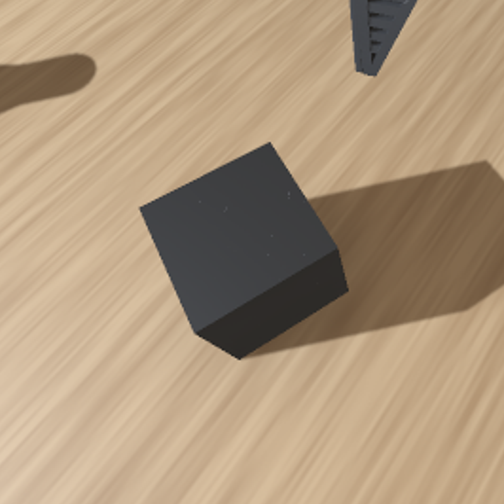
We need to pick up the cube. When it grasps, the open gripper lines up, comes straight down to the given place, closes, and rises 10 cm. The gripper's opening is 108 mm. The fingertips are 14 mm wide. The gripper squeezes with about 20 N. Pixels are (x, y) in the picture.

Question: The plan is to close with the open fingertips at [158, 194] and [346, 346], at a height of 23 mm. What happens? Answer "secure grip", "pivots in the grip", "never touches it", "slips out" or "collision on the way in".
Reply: secure grip
